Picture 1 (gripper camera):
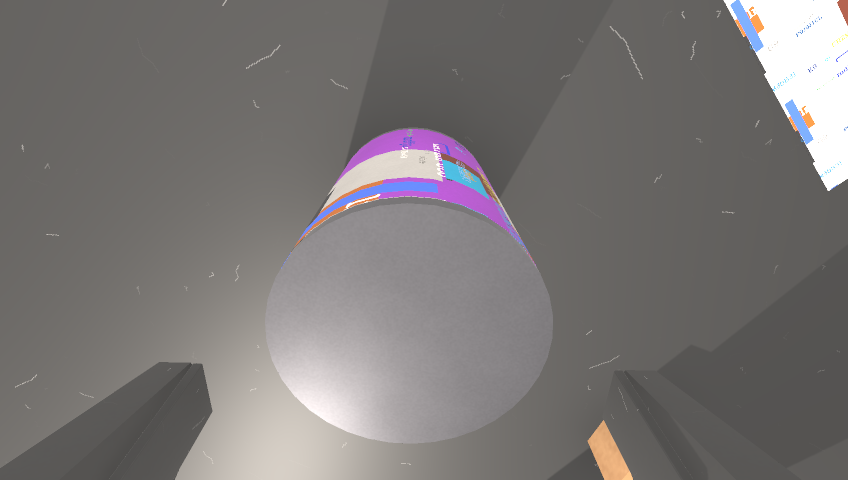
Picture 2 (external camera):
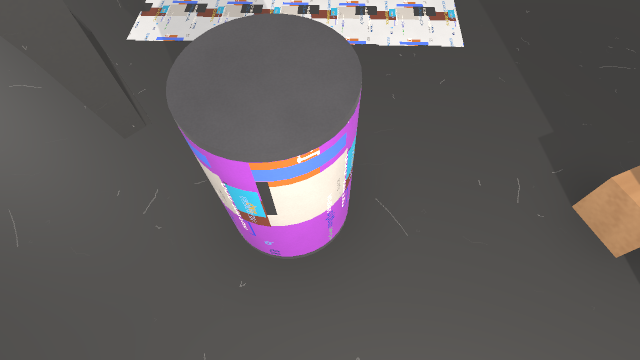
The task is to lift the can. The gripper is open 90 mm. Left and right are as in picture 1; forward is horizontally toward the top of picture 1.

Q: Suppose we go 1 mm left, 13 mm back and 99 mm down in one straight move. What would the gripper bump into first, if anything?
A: The can
